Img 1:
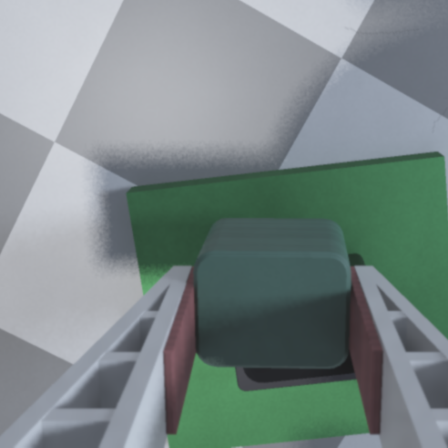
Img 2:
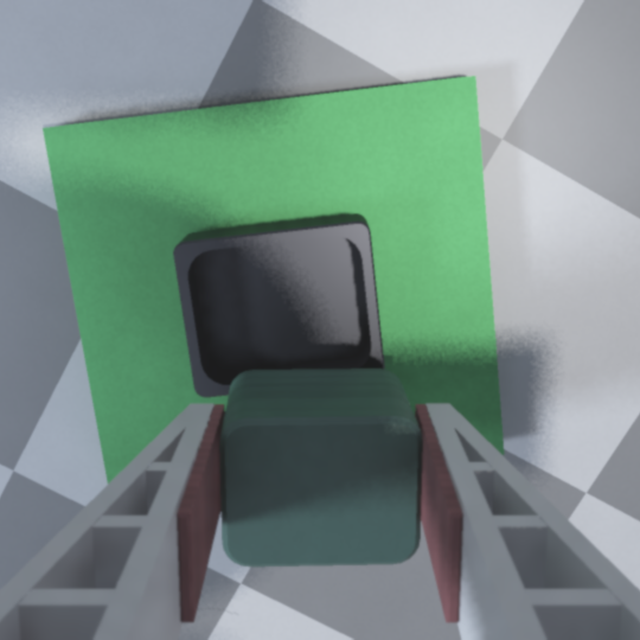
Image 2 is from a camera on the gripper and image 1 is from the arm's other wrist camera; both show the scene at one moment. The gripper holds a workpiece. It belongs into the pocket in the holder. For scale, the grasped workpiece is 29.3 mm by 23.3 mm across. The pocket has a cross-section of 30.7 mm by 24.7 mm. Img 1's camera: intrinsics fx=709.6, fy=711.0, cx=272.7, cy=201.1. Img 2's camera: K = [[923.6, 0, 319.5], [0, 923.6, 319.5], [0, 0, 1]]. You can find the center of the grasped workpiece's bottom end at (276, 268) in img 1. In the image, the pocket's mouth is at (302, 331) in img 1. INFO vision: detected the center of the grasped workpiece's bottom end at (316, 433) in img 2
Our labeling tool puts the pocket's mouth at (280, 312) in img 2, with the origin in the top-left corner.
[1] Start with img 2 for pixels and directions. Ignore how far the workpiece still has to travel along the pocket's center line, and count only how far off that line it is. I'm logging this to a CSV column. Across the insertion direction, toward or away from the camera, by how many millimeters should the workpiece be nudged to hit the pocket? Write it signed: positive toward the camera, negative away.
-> 18.6
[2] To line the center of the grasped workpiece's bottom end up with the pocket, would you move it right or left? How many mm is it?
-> left, 7.9 mm
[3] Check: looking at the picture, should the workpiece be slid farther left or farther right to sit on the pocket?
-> Farther left
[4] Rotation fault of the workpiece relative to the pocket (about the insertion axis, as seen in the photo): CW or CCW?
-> CW
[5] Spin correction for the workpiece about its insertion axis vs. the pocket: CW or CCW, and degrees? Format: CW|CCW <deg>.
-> CCW 7
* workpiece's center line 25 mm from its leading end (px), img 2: (321, 493)
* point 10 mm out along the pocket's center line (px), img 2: (278, 325)
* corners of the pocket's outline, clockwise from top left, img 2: (183, 253), (359, 232), (374, 369), (204, 388)
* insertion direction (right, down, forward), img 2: [0.00, -0.23, 0.97]
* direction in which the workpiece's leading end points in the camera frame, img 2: [-0.04, -0.23, 0.97]
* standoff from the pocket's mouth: 9.3 mm
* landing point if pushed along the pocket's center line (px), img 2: (316, 414)
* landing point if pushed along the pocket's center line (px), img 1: (275, 255)
